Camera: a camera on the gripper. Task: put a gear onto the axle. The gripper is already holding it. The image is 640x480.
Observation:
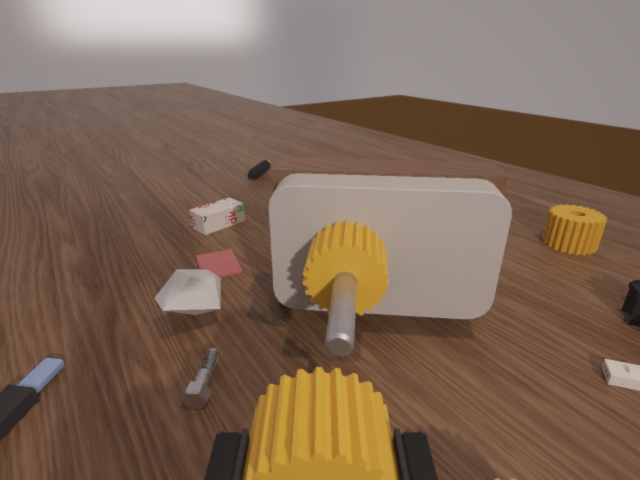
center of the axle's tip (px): x=339, y=347
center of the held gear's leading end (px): x=321, y=417
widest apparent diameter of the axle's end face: 23 px
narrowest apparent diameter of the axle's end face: 18 px
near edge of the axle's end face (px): x=340, y=338
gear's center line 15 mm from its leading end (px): x=321, y=470
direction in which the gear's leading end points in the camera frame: [0.00, -0.43, 0.90]
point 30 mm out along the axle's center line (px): x=331, y=425
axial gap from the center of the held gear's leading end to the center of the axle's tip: 27.1 mm
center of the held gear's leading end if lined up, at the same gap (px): x=332, y=416
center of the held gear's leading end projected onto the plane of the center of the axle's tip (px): x=329, y=348

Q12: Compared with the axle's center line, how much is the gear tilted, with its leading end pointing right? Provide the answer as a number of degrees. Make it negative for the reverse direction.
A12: -5.8

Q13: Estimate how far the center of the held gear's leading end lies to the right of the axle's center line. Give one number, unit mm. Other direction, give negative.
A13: -3.0

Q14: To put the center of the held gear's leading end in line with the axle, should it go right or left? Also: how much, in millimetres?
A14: right, 3.0 mm
